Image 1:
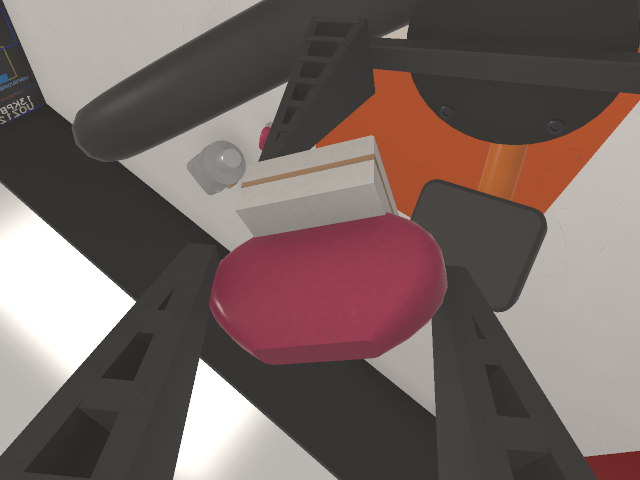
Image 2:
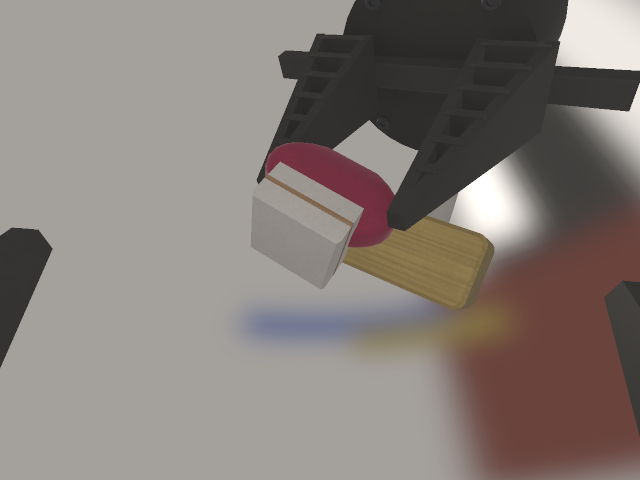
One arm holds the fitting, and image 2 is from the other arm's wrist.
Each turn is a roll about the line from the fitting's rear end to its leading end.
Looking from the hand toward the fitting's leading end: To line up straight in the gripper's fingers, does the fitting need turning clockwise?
yes

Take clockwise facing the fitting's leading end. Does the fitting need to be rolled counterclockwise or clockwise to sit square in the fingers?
counterclockwise

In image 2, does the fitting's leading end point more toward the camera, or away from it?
toward

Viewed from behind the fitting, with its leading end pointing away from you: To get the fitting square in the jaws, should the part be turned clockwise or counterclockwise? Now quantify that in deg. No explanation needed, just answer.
clockwise, 22°
